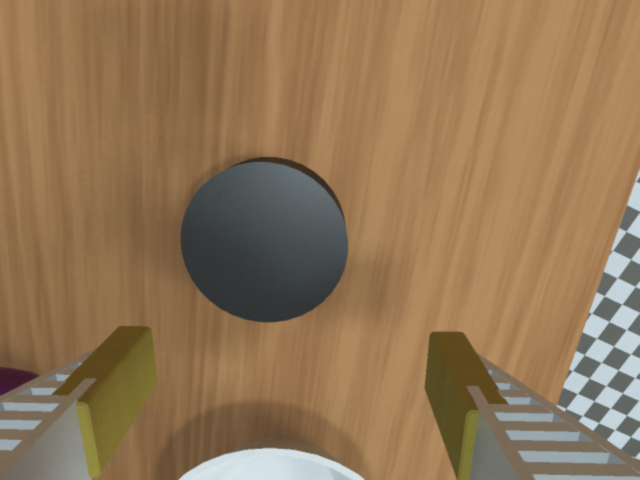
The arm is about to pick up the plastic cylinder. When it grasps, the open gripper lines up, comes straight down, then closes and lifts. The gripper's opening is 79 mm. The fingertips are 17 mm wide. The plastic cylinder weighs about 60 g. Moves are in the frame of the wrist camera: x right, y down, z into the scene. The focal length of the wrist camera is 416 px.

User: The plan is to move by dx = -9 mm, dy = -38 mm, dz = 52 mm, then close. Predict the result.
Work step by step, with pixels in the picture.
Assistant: Open fingertips: (183, 231) and (372, 233)
Their height above the table: 7 mm
Way in: clear.
The fingers overlap it by 14 mm from their tips.
Width at the pads: 64 mm
Once gripped, the pads press on it head-on.
Weight: about 60 g
Center of mass: (267, 239), 2 mm horizontally from the middle of where it's gripped
The pads can hold that.
Answer: It's held firmly, and lifts cleanly.
